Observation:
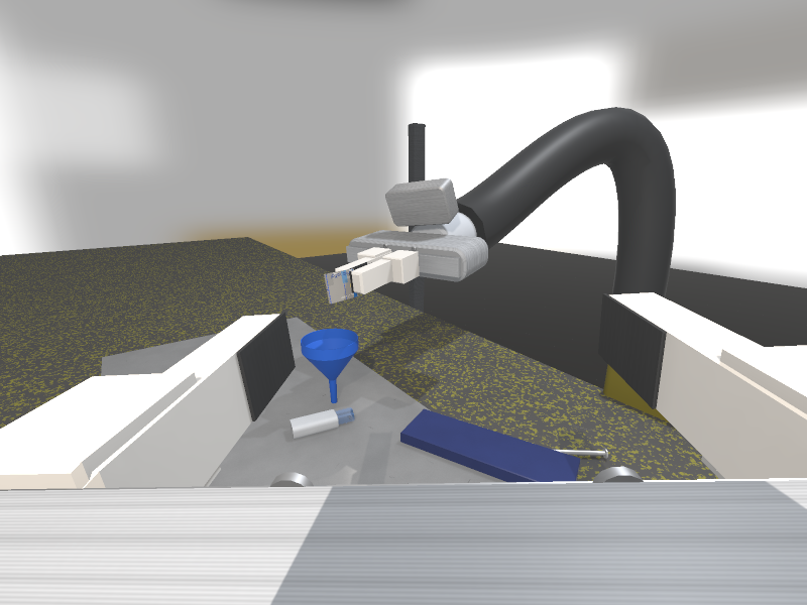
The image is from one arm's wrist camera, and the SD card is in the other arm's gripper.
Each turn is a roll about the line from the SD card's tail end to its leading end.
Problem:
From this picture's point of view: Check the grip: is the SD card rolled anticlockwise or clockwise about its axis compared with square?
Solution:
anticlockwise
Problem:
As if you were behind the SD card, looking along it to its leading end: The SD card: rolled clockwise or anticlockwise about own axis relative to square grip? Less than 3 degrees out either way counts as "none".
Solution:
clockwise
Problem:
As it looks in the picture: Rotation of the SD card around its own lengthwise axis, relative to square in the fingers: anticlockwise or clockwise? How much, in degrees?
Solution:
11 degrees anticlockwise
